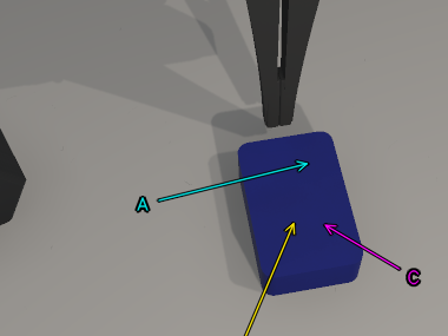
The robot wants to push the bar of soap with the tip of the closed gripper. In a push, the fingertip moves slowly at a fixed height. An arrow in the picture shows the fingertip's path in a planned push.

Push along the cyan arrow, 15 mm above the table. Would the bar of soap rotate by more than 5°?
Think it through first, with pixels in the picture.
The push goes from [158, 200] to [306, 163].
In the picture, it goes mostly right.
The center of mass is at [297, 211].
The push's line passes above the center of mass.
Pushing right, above the center of mass, turns it clockwise.
Answer: Yes.
